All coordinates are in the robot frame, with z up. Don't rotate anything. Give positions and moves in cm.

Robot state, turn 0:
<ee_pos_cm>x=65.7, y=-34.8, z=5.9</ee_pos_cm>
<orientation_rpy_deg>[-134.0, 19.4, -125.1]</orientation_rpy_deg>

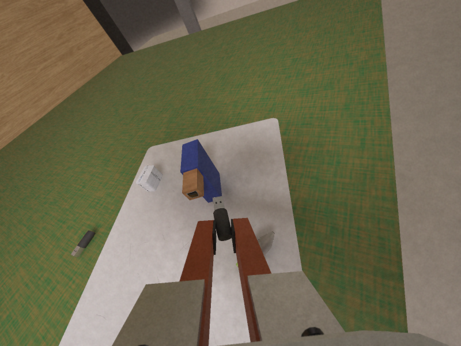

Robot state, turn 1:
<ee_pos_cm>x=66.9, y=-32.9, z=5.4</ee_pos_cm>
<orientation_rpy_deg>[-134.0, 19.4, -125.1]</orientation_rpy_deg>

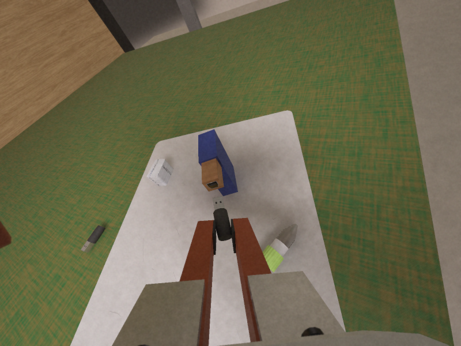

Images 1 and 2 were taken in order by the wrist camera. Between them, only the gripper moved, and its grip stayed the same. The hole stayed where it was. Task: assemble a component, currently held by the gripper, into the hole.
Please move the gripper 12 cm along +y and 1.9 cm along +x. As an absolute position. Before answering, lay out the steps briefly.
Now at x=66.9, y=-32.9, z=5.4
Move by x=1.9, y=12.0, z=0.0
x: 66.9 + 1.9 = 68.8
y: -32.9 + 12.0 = -20.9
z: 5.4 + 0.0 = 5.4
So: x=68.8, y=-20.9, z=5.4

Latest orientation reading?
[-134.0, 19.4, -125.1]
